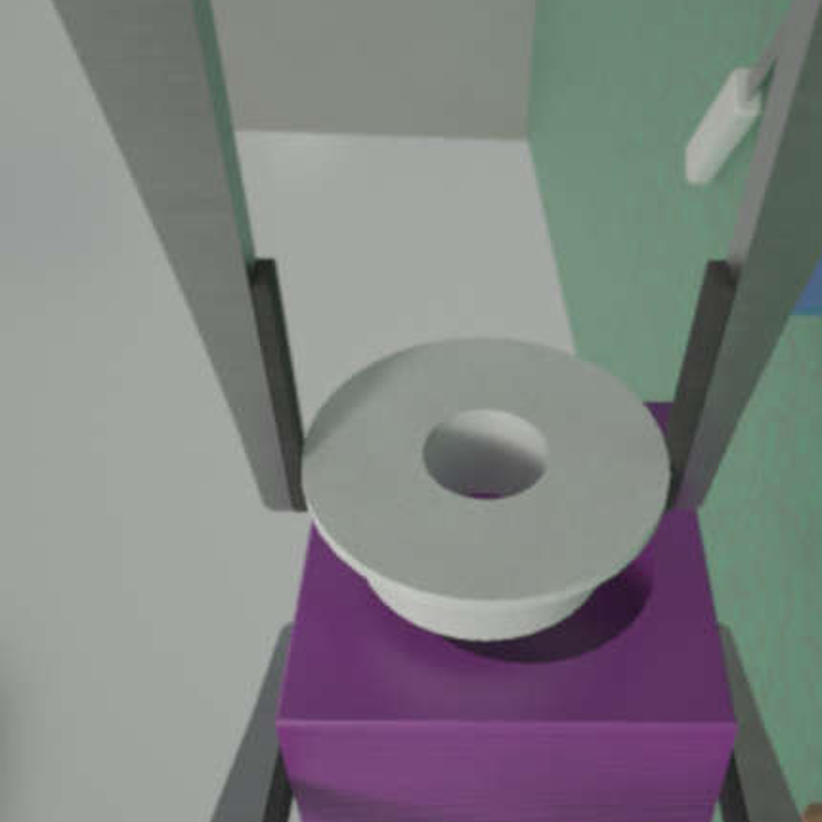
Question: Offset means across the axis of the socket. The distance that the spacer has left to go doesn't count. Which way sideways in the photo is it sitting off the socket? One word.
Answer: left
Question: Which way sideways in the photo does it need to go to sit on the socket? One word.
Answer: right
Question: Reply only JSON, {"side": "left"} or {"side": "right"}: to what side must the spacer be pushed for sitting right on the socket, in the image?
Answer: {"side": "right"}
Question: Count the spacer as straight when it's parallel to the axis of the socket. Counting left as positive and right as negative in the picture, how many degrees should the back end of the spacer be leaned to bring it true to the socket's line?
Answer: 2.2°
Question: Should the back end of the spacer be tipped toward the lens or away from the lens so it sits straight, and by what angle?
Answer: Away from the lens, 1.9°
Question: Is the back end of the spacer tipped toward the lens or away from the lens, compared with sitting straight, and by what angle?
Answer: Toward the lens, 1.9°
